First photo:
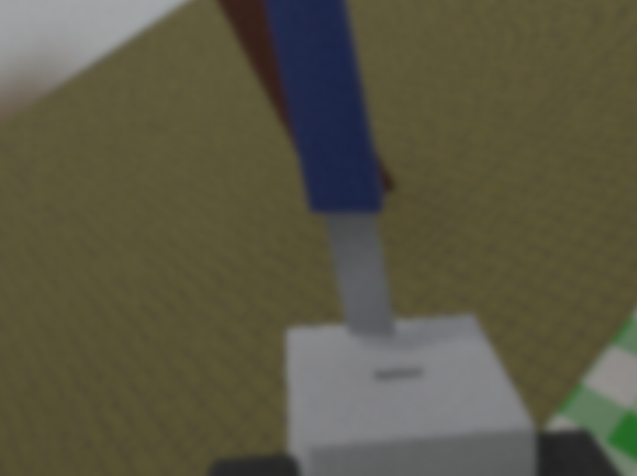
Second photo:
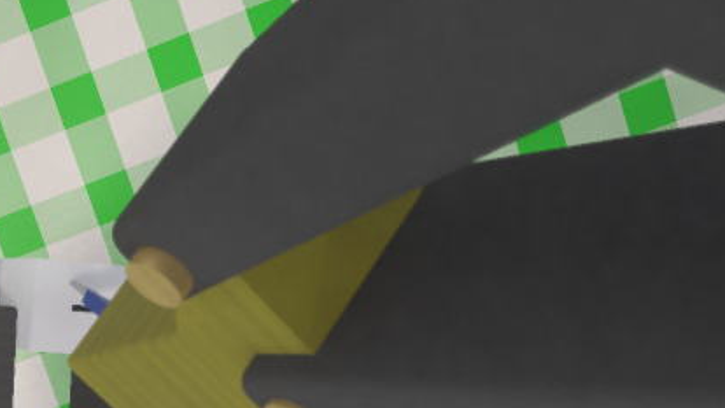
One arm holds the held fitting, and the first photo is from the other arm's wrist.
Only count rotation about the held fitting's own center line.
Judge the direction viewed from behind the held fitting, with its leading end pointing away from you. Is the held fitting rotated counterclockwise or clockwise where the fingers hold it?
counterclockwise
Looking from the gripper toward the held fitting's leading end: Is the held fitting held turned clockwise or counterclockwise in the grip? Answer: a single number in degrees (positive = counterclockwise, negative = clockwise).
+16
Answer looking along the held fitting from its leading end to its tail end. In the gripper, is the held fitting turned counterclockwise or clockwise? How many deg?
clockwise, 16°
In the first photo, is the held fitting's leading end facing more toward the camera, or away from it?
away
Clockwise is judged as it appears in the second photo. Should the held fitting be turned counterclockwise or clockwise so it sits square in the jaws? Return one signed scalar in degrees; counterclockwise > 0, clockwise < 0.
-16
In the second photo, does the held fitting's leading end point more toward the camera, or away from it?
away
